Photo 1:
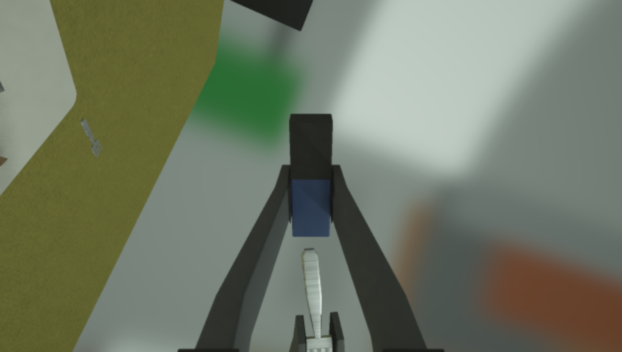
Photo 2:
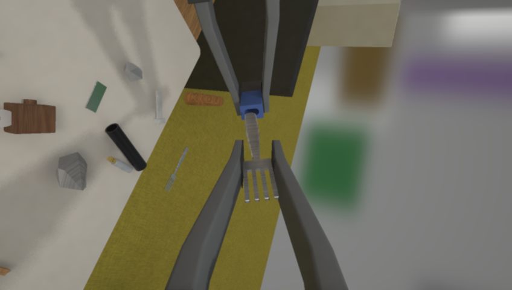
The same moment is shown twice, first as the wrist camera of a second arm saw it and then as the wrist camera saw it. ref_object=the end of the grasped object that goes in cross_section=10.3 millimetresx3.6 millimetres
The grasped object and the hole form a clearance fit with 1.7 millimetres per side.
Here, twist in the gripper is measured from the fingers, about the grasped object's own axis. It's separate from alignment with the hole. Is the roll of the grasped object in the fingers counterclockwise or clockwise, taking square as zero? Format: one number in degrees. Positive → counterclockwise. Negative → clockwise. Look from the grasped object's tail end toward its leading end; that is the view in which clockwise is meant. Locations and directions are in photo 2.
5
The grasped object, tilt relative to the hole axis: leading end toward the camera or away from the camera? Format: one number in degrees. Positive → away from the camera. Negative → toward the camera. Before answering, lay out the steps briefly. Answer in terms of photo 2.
If it were straight, the grasped object would be seen about 25° from end-on
It's seen about 25° from end-on
Its tail end leans 25 - 25 = 0°
=> 0
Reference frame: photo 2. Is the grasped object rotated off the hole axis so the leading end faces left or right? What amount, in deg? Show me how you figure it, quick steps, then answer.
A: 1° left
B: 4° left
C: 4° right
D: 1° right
Leading end at (249, 113)
50 mm back along its center line: (253, 141)
If it were straight, that would be at (248, 142)
The difference has a component of 5.1 px right
At about 1.35 px/mm, that's 5.1 / 1.35 = 3.8 mm
Its tail end leans asin(3.8 / 50) = 4° that way, so its leading end points left
=> B
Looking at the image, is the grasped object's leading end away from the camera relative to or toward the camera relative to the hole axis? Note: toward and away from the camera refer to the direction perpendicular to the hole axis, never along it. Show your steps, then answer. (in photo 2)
Photo 2: leading end at (249, 113), hole at (251, 112)
Photo 1: leading end at (309, 249), hole at (310, 229)
Let g be the gap along the axis, d the offset away from photo 2's camera, and s the offset to the right in photo 2
s ≈ -1.7 mm
In photo 2 it looks 1.5 mm out along the axis: 0.42 g + 0.91 d + 0.01 s = 1.5
In photo 1 it looks 11.5 mm out along the axis: 0.82 g - 0.57 d - 0.09 s = 11.5
Solving: g = 11.4 mm, d = -3.6 mm
=> toward
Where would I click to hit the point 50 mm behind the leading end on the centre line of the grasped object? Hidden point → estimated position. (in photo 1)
(315, 310)
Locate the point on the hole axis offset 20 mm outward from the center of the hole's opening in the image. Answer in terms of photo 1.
(310, 256)
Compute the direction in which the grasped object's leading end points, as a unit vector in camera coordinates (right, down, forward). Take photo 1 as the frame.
[-0.08, -0.90, -0.44]
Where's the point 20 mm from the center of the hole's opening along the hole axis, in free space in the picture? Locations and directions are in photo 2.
(251, 121)
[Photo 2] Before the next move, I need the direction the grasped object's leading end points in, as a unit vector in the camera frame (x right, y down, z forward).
[-0.08, -0.51, 0.86]
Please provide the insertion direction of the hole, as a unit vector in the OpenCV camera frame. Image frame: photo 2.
[0.00, -0.53, 0.85]
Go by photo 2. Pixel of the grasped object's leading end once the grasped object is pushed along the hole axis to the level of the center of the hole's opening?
(250, 108)
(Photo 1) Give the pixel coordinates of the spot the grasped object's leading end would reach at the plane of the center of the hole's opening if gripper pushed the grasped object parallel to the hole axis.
(309, 233)
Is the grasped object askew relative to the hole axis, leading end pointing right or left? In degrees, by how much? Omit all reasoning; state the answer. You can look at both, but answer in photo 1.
left, 4°
